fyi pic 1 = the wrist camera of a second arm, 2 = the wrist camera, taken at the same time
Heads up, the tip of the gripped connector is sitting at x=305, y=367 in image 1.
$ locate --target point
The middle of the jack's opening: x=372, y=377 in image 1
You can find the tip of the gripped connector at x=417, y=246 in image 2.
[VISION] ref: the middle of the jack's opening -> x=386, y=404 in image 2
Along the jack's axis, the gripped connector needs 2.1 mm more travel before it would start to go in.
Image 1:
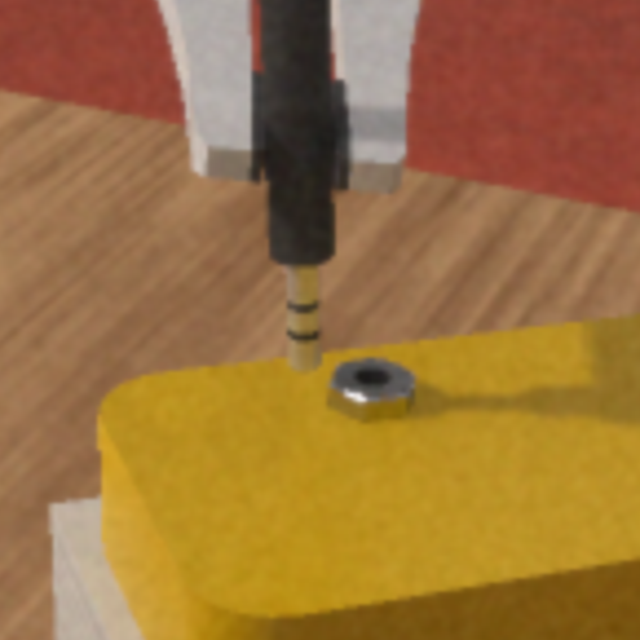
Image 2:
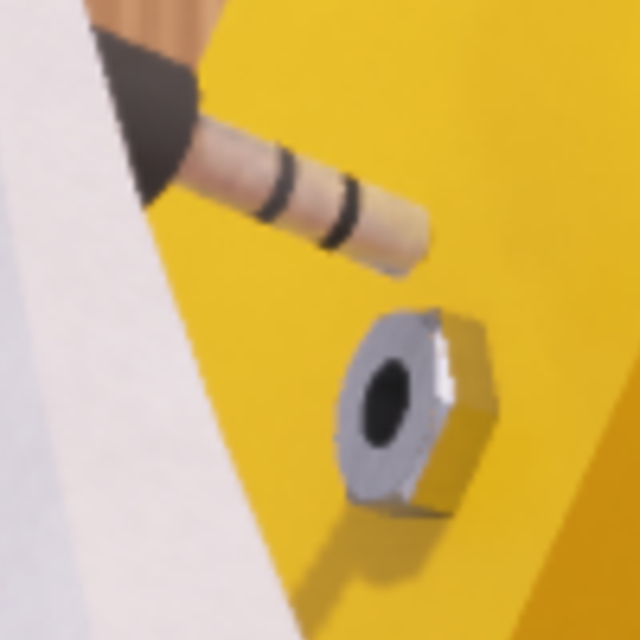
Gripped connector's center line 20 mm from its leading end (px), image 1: x=300, y=200
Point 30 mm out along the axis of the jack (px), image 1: x=385, y=119
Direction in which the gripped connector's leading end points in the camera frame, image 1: [-0.03, 0.82, 0.57]
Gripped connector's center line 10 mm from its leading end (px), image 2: x=233, y=168
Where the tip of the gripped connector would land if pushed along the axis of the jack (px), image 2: x=455, y=259
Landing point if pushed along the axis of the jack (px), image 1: x=304, y=384
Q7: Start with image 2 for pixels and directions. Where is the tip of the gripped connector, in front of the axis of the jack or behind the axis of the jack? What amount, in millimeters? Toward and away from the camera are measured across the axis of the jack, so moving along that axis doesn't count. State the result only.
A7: In front, 2.7 mm
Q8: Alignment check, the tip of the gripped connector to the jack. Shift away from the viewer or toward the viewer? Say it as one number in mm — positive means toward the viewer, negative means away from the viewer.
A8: -2.7
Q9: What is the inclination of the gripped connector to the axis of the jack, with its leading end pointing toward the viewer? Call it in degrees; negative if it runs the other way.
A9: 1.0
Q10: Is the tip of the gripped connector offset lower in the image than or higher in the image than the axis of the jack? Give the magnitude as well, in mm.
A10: Higher, 7.2 mm
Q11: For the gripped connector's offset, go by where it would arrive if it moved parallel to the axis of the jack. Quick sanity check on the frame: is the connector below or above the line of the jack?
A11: Above
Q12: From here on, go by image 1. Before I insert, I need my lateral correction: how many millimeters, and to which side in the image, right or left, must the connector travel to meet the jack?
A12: 7.4 mm, right
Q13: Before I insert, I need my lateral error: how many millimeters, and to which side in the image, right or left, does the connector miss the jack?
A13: 7.4 mm, left
